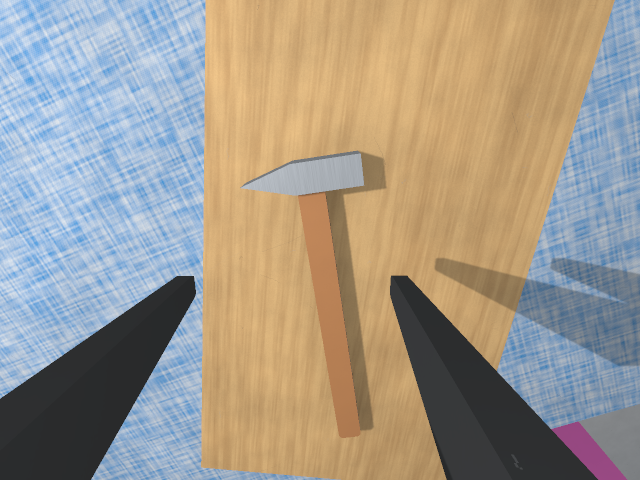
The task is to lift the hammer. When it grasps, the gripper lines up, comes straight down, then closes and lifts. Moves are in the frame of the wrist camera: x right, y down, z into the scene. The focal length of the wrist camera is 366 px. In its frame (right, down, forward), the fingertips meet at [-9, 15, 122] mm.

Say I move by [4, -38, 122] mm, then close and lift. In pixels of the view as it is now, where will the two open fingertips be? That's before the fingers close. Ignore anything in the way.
[263, 204] and [360, 204]

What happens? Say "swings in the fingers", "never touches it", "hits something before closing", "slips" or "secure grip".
secure grip

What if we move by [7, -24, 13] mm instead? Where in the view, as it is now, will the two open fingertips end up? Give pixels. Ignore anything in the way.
[226, 213] and [403, 213]

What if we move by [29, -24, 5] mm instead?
[284, 214] and [471, 213]
